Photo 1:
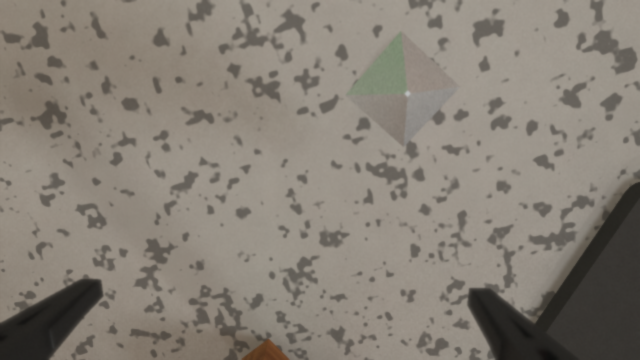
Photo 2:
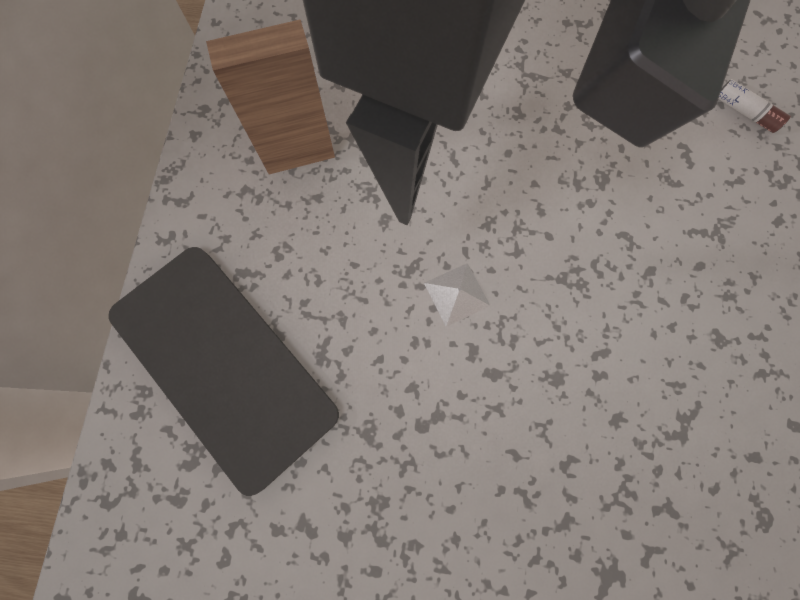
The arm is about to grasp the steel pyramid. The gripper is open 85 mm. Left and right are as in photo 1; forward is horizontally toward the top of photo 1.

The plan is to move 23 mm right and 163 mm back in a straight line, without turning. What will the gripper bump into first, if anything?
The tall block
